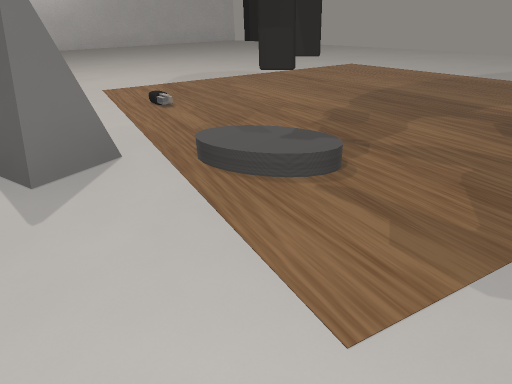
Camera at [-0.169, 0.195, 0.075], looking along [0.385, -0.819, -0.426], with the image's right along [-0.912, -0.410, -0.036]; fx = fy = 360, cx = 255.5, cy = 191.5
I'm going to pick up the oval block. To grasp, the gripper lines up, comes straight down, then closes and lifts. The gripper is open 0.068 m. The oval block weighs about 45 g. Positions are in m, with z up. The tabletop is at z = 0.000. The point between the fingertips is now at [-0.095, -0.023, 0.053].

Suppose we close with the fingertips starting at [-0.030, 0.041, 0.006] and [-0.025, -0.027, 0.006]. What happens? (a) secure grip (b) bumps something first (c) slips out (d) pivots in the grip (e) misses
e
